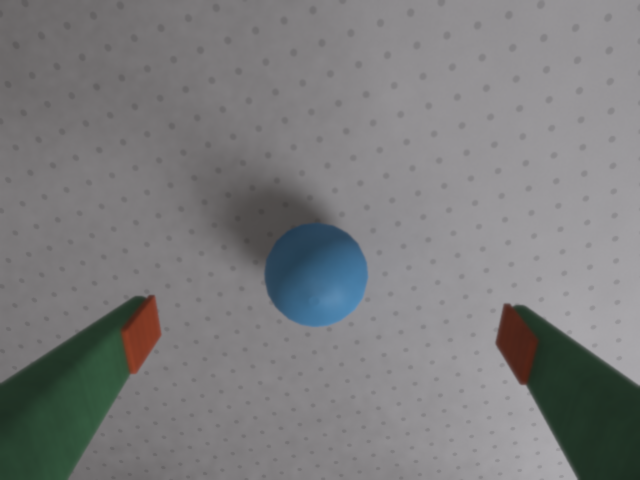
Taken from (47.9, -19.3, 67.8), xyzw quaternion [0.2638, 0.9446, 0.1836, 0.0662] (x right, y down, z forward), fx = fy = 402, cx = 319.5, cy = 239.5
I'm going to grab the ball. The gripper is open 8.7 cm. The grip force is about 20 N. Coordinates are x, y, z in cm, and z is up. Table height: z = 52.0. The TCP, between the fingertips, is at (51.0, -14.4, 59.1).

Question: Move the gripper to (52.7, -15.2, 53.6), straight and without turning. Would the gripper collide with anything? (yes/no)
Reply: no

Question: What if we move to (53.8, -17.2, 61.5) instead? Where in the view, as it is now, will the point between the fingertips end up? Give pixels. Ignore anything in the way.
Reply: (124, 345)

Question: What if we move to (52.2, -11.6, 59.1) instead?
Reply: (341, 410)

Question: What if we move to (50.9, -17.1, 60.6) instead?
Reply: (262, 262)

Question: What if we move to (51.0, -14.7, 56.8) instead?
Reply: (322, 270)

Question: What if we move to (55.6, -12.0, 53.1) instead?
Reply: (268, 327)

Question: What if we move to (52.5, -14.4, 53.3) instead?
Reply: (297, 253)

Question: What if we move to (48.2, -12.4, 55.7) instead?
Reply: (431, 270)

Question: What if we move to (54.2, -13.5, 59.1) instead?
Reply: (244, 391)
